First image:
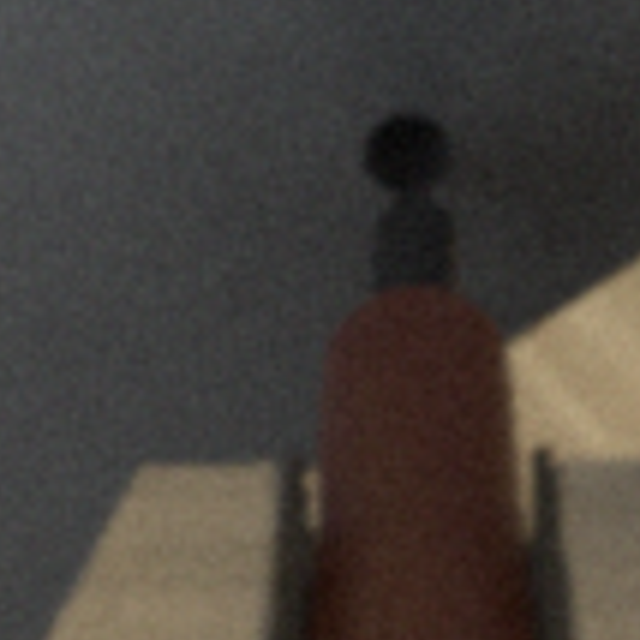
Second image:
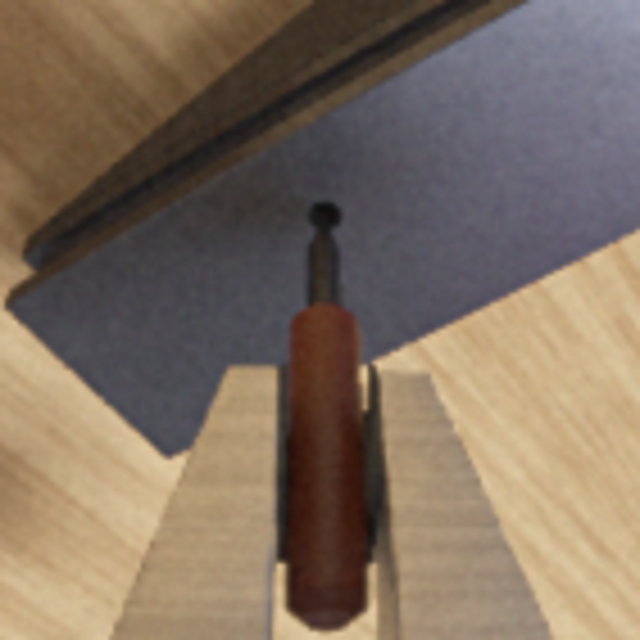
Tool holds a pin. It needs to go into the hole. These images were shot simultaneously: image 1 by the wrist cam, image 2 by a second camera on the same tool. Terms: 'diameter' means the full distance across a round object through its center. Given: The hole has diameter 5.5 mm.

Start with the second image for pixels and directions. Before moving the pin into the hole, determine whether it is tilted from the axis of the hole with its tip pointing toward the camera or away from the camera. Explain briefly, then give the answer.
If it were straight, the pin would be seen about 34° from end-on
It's seen about 40° from end-on
Its tail end leans 40 - 34 = 6° away from the camera, so its tip points toward the camera
Answer: Toward
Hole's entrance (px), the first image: [407, 153]
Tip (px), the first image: [413, 185]
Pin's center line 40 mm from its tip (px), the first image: [420, 578]
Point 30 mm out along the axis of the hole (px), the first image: [408, 466]
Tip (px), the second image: [323, 220]
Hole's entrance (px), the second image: [325, 215]
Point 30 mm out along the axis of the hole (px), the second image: [328, 345]
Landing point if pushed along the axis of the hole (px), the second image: [322, 211]
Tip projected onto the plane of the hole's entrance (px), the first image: [413, 165]
